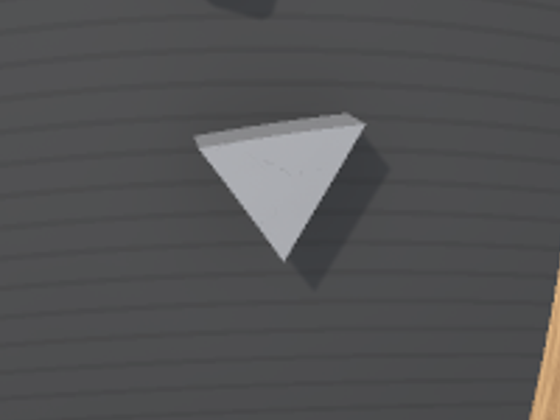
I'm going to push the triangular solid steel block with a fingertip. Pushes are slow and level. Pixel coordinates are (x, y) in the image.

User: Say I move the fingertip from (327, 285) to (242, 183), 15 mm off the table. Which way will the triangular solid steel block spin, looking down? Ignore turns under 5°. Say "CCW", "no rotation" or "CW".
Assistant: CW
